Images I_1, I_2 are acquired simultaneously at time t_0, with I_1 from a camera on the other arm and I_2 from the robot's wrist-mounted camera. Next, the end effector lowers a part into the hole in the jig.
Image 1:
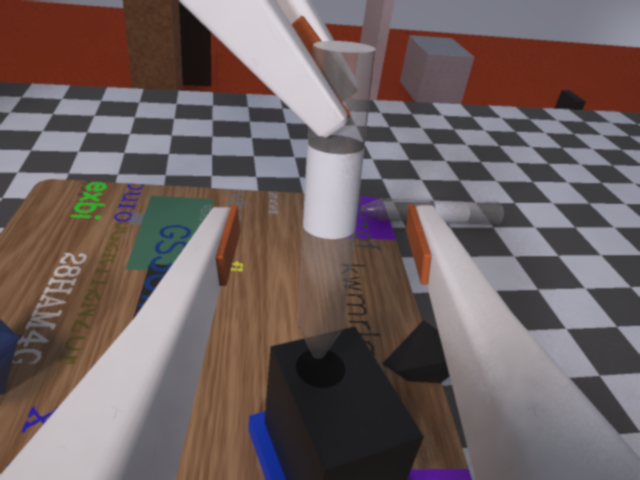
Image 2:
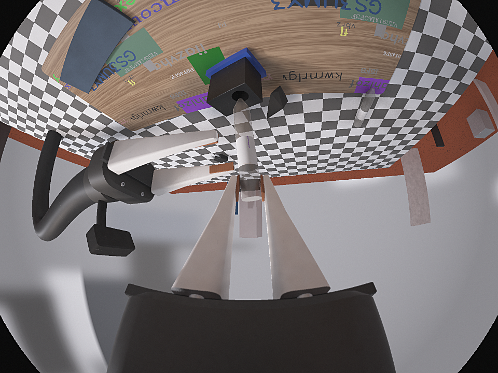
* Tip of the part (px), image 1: [318, 354]
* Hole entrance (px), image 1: [320, 367]
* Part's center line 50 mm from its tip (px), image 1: [327, 244]
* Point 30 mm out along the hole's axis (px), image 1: [329, 313]
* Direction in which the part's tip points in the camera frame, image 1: [-0.07, 0.87, 0.50]
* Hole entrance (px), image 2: [240, 96]
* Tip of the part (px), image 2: [240, 99]
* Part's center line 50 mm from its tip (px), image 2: [244, 134]
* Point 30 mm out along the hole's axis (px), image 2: [239, 116]
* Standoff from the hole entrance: 7 mm
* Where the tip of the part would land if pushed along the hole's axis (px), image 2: [240, 95]
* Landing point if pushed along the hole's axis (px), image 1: [316, 366]
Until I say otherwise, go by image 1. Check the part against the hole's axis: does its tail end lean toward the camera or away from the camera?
Away
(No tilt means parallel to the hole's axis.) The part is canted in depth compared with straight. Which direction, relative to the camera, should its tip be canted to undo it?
Away from the camera
